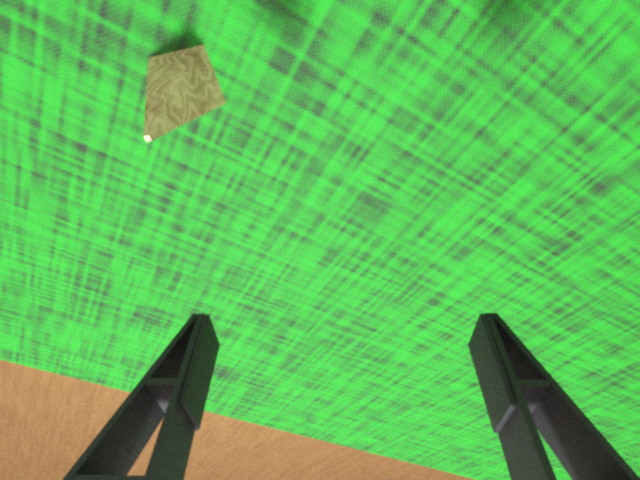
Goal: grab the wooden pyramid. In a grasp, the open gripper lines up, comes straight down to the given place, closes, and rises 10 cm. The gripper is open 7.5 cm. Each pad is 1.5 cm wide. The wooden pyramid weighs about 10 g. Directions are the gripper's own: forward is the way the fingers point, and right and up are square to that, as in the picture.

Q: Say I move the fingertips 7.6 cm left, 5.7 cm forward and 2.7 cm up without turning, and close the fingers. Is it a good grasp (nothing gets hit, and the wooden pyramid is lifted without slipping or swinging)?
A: No

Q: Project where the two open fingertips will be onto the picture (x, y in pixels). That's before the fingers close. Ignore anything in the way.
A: (27, 154) and (231, 150)

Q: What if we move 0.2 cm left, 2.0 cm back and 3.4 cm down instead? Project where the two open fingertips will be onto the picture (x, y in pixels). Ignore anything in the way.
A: (218, 445) and (458, 447)

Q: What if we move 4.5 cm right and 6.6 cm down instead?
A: (361, 426) and (551, 428)
